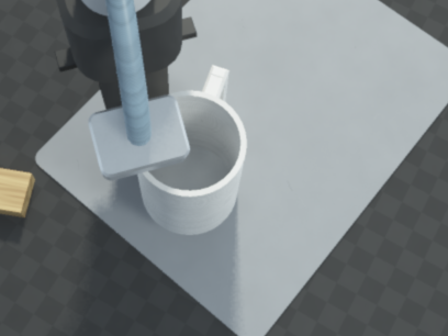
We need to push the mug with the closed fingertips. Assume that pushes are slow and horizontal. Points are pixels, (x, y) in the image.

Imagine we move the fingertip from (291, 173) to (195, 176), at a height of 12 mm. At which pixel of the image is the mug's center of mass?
(192, 161)

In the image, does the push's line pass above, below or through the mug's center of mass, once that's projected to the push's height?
Through it

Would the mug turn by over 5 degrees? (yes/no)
no
